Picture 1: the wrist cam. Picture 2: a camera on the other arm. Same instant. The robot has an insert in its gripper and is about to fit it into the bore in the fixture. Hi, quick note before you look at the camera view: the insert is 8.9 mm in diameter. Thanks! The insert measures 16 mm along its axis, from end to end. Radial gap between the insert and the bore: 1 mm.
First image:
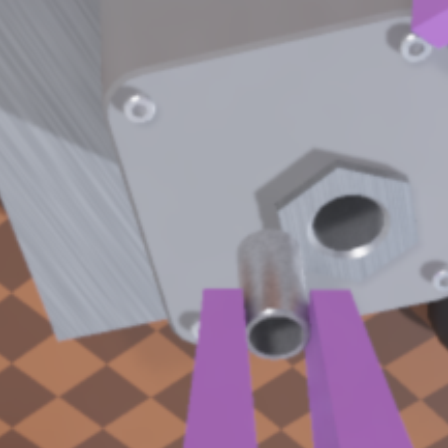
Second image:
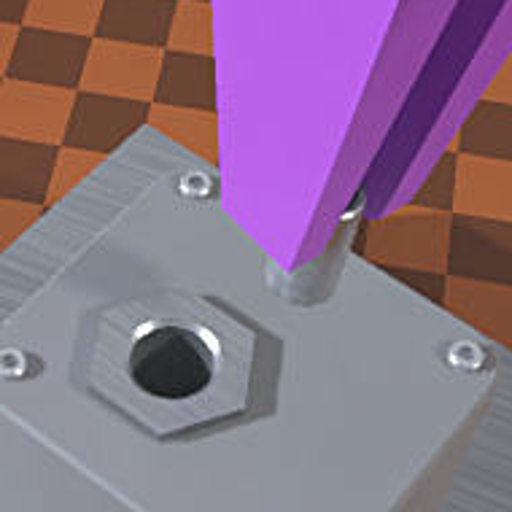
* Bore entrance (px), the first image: [349, 226]
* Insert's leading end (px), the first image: [268, 254]
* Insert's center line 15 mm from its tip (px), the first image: [276, 331]
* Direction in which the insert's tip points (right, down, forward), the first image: [0.00, -0.58, 0.81]
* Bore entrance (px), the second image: [172, 358]
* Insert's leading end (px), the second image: [301, 277]
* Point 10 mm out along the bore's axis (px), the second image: [177, 312]
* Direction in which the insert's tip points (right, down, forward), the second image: [-0.07, 0.55, 0.83]
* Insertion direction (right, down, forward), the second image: [-0.02, 0.52, 0.85]
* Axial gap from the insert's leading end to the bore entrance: 13 mm
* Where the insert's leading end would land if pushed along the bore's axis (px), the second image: [288, 337]
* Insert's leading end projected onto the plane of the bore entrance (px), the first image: [258, 196]
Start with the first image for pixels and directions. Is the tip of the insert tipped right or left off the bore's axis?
Right
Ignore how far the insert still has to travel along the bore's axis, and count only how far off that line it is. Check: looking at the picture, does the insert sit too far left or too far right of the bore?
Too far left
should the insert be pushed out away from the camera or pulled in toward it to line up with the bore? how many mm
pushed out away from the camera, 9 mm
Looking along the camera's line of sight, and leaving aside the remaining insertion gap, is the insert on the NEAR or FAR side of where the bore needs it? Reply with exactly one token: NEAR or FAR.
NEAR
